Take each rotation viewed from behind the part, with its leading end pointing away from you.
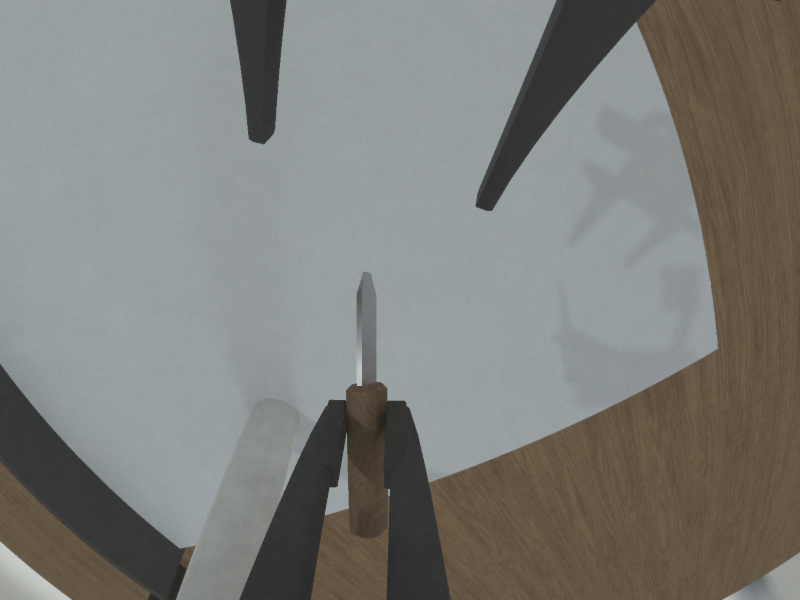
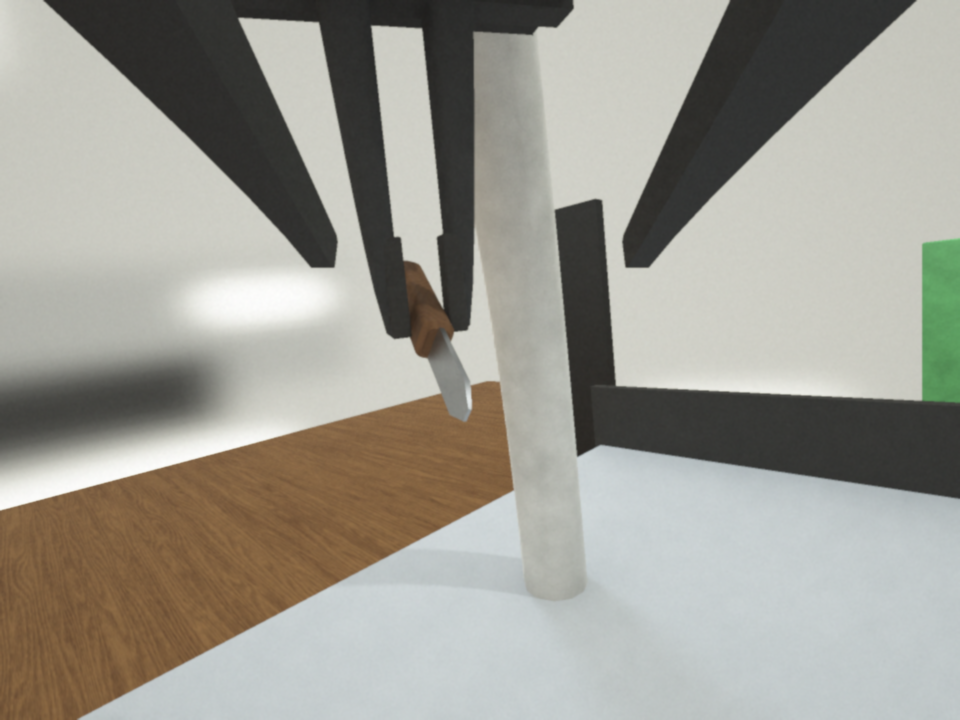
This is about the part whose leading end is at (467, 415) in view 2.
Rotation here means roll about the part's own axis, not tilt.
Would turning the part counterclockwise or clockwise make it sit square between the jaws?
clockwise
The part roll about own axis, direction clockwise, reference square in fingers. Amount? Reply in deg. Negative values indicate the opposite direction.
-19
